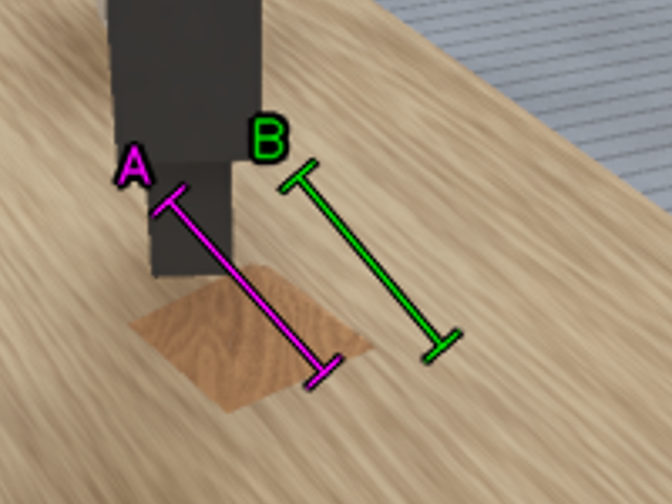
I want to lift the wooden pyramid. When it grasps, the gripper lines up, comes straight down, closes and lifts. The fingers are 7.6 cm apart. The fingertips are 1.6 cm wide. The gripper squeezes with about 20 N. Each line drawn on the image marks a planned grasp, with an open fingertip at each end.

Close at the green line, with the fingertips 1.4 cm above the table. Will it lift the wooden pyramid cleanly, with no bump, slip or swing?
No.
